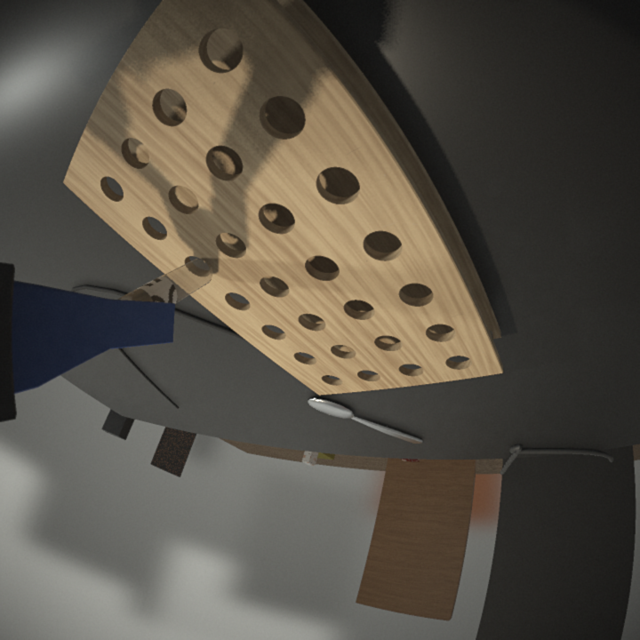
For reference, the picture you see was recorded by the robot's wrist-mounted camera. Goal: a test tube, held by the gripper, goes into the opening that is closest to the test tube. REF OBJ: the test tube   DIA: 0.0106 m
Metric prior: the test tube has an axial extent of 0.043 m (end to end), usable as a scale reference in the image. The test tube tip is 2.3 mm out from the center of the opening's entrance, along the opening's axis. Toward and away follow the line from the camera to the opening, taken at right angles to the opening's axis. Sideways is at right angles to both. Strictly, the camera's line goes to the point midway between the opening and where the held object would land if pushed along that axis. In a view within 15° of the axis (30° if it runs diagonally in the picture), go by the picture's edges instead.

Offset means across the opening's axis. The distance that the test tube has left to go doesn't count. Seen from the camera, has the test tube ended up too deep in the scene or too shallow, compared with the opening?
Too shallow

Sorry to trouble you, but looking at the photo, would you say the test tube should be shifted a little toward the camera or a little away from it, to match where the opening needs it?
away

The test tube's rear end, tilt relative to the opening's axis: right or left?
left

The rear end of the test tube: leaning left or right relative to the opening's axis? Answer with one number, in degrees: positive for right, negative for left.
-20

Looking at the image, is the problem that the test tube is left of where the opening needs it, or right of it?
It's right of it.

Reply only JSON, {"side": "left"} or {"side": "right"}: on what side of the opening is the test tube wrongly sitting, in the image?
{"side": "right"}

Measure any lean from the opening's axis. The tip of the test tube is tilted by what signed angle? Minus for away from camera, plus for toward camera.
-18°

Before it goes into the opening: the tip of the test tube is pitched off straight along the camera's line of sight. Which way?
Away from the lens
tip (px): [202, 270]
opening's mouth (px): [197, 266]
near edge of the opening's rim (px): [201, 259]
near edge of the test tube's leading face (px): [208, 263]
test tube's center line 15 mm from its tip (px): [177, 284]
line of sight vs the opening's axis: 56 deg
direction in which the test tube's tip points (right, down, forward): [0.31, -0.43, 0.85]
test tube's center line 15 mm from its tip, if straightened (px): [184, 300]
